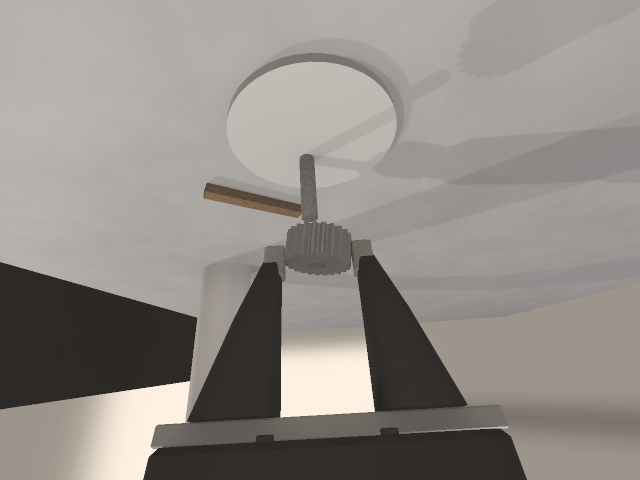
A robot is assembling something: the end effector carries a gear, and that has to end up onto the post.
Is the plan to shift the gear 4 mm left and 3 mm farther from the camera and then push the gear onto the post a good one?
Not yet. Tilt the gear's rear end 7° right, pivoting on its leading end. Then make that move, and guide it straight on.

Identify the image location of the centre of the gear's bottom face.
(319, 236)

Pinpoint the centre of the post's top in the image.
(309, 218)

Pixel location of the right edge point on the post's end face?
(318, 217)

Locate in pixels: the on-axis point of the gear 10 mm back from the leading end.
(317, 255)

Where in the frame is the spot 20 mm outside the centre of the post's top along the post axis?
(311, 256)

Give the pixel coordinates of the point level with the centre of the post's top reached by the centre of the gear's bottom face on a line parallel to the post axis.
(317, 215)
